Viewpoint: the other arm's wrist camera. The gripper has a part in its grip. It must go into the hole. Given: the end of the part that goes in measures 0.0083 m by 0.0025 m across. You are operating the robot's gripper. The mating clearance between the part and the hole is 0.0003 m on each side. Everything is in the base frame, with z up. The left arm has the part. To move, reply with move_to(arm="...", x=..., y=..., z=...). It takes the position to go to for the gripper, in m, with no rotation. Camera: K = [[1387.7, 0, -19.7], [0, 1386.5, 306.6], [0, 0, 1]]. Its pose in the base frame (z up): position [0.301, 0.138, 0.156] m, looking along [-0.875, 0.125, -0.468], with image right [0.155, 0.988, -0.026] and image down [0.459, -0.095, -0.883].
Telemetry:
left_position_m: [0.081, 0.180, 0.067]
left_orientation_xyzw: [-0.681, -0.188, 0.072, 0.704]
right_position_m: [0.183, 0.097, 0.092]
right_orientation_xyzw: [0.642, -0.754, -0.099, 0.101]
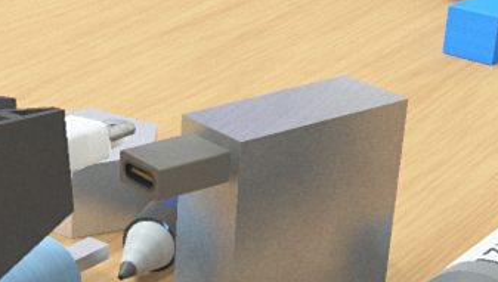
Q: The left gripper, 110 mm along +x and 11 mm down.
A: move_to(arm="left", x=0.191, y=0.180, z=0.056)
